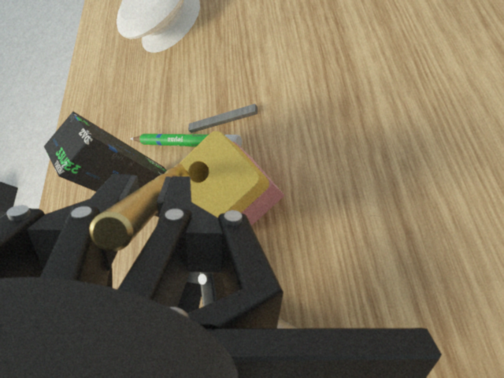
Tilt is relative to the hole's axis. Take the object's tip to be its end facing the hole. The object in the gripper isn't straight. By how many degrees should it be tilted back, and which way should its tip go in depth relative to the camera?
19°, tip toward the camera
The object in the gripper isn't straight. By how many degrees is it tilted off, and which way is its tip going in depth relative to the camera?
19°, tip away from the camera
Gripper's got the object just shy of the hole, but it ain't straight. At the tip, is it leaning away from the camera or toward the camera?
Away
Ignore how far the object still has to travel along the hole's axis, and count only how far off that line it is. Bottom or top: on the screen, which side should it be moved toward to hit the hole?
top
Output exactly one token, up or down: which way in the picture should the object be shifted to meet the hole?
up
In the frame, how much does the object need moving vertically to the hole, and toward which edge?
2.3 mm, toward the top edge
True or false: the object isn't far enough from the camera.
False
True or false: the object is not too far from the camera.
False
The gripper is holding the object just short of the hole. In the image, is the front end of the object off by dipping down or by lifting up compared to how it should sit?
up
